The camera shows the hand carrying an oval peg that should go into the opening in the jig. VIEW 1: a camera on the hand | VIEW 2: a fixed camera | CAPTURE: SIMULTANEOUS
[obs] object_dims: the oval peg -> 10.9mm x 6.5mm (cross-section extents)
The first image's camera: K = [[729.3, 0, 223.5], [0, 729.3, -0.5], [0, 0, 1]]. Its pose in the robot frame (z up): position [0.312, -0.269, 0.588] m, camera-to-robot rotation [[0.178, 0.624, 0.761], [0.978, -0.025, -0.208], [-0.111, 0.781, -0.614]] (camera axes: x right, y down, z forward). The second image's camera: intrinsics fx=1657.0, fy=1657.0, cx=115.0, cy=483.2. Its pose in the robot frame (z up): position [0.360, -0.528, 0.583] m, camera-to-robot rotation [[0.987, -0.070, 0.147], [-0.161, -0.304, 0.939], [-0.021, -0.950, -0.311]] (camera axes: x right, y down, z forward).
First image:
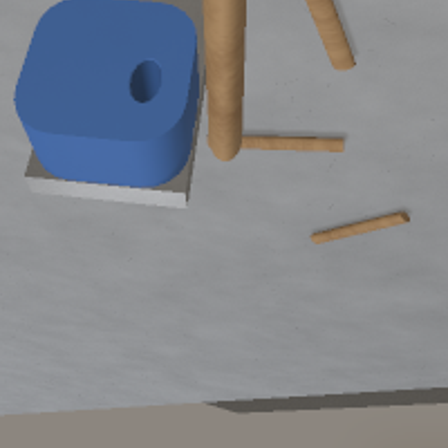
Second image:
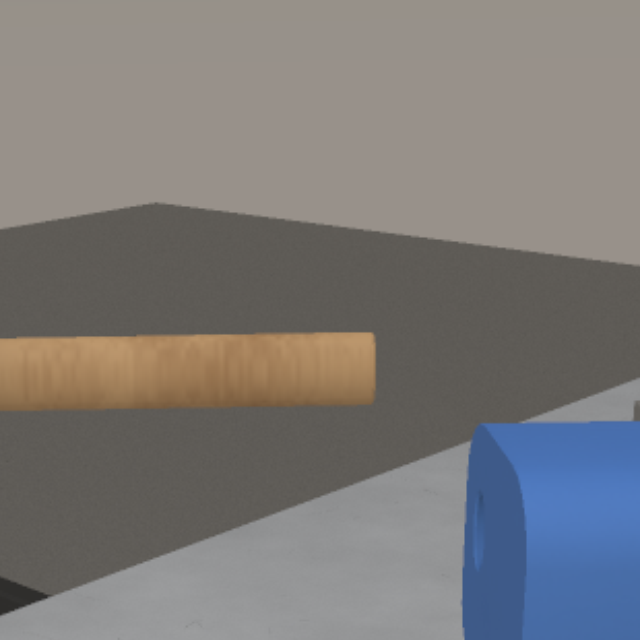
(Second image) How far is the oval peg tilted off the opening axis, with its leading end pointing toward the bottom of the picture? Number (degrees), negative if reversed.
0.0

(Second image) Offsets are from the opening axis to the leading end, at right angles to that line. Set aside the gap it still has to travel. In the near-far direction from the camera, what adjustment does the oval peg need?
Move it nearer the camera.

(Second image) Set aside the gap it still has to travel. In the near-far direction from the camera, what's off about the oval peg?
It's too far from the camera.

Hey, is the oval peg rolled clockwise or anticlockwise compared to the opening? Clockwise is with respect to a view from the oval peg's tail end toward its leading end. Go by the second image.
Anticlockwise

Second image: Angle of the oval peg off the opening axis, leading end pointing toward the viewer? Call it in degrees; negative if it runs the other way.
0.0

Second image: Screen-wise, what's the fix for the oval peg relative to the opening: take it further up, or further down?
Take it further down on the screen.

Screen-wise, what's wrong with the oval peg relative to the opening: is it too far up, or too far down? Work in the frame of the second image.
It's too far up on the screen.
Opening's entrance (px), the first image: (145, 80)
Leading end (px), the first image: (225, 136)
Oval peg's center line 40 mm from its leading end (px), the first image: (224, 10)
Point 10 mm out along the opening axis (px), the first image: (141, 55)
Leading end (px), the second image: (373, 368)
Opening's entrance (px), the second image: (478, 530)
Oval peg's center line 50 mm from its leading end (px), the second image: (36, 374)
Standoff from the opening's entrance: 12.6 mm
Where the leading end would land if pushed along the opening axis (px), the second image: (458, 367)
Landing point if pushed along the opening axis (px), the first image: (225, 165)

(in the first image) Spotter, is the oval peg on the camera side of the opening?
Yes

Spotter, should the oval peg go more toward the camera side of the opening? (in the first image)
No
